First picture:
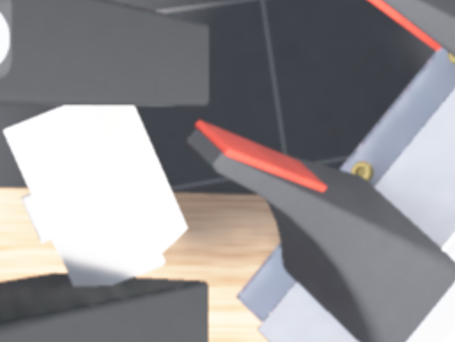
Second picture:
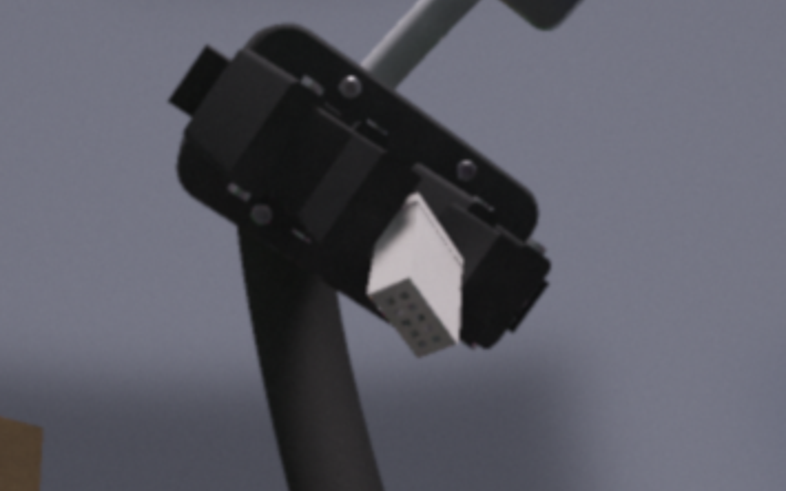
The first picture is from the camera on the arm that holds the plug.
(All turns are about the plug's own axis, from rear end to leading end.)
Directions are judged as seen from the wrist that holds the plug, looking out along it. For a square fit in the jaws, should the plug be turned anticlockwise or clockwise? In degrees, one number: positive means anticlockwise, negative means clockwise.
-22

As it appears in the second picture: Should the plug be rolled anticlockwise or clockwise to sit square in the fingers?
Anticlockwise
